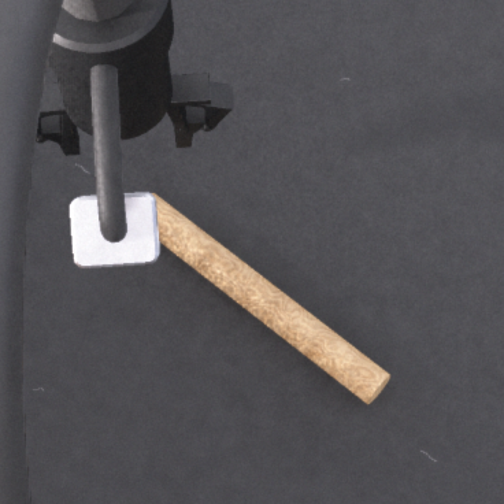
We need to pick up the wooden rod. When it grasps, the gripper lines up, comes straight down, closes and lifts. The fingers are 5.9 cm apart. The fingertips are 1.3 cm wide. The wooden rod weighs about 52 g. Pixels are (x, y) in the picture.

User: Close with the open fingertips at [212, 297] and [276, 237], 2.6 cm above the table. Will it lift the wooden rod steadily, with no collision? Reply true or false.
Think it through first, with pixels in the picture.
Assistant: Way in: clear.
Between the pads: nothing. They close 0.2 cm short of it.
Answer: false
